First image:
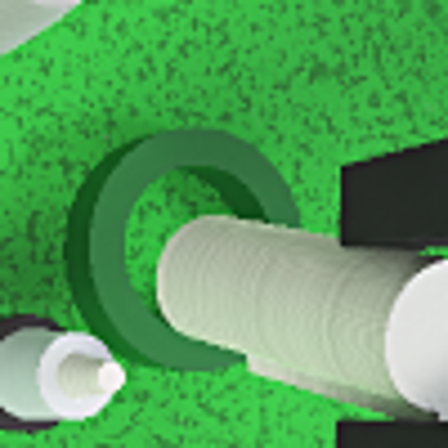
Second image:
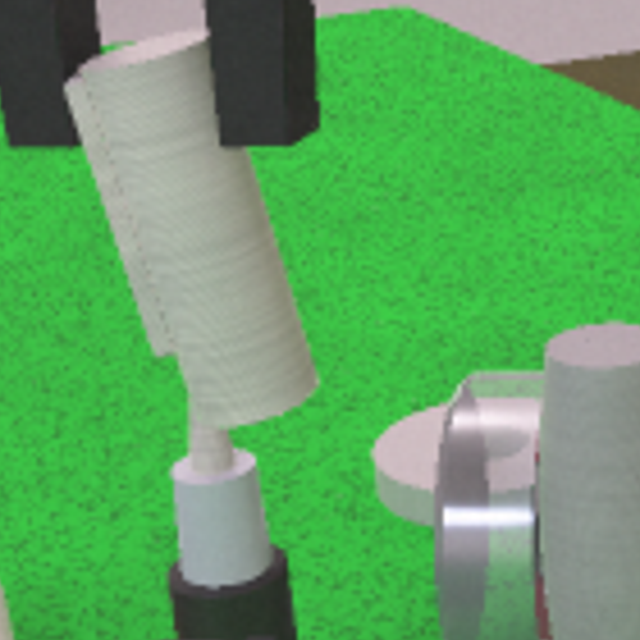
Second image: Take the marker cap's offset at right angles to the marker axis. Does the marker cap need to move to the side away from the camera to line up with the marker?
Yes
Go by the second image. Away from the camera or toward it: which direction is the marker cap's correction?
Away from the camera.
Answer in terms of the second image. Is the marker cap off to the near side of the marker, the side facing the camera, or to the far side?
near
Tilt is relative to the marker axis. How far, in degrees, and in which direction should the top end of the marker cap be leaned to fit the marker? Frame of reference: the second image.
10° to the right
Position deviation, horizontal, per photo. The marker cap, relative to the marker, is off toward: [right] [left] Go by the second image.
Right
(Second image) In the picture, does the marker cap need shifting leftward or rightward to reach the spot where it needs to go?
It needs shifting leftward.
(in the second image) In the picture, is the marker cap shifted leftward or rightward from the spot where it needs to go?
It's shifted rightward.
